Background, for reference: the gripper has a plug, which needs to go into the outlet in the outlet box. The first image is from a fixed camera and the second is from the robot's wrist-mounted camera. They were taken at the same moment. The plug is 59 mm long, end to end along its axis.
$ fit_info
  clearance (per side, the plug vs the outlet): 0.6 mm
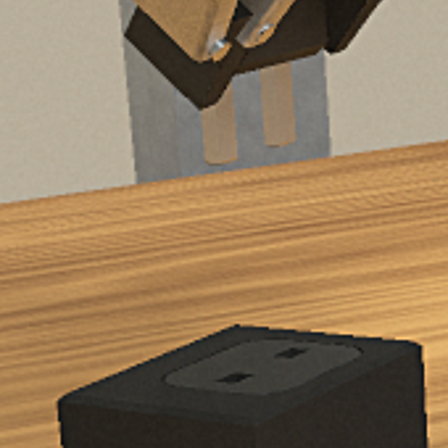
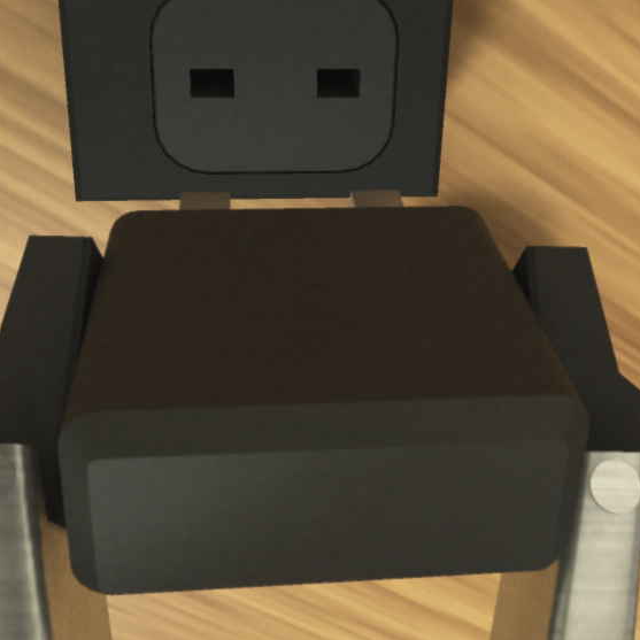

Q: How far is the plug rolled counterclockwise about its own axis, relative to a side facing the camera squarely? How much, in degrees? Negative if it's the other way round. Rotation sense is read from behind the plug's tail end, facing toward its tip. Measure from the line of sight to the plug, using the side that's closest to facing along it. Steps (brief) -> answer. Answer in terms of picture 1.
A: Across its tip, its midline runs from (244, 153) to (259, 153)
Square to the camera, that would run from (242, 154) to (261, 152)
So it's rolled about 36° clockwise
Answer: -36
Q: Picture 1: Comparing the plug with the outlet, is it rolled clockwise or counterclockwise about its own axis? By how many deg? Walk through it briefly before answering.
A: Across its tip, its midline runs from (244, 153) to (259, 153)
Matched to the outlet, that would run from (244, 153) to (259, 153)
So it's rolled about 0°
Answer: 0°
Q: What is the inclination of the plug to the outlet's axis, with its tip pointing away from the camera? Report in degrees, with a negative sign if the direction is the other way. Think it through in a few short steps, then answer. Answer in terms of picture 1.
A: If it were straight, the plug would be seen about 81° from end-on
It's seen about 81° from end-on
Its tail end leans 81 - 81 = 0°
Answer: 0
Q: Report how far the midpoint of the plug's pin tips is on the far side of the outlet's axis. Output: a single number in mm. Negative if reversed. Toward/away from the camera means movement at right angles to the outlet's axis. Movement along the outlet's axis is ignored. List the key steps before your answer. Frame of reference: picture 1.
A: Picture 1: tip at (251, 153), outlet at (263, 365)
Picture 2: tip at (290, 203), outlet at (275, 83)
Let g be the gap along the axis, d the offset away from picture 1's camera, and s the offset to the right in picture 1
s ≈ 1.1 mm
In picture 1 it looks 45.5 mm out along the axis: 0.97 g + 0.26 d = 45.5
In picture 2 it looks -0.3 mm across the axis (right is positive): 0.88 d + 0.47 s = -0.3
Solving: g = 47.2 mm, d = -0.9 mm
Answer: -0.9
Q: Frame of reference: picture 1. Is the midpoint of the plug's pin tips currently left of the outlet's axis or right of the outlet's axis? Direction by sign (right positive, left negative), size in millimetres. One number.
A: 1.1
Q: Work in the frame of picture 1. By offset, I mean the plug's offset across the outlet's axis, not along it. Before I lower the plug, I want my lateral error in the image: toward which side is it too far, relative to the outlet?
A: The right.
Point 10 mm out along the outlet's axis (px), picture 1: (260, 321)
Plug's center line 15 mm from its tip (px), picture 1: (246, 82)
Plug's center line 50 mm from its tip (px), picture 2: (323, 447)
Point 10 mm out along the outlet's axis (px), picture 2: (278, 101)
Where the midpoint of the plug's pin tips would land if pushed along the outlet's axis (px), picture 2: (275, 90)
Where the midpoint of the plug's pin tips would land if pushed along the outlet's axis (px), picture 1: (268, 365)
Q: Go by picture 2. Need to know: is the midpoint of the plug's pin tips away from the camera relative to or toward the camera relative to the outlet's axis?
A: Away
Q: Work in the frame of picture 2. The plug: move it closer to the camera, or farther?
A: Closer
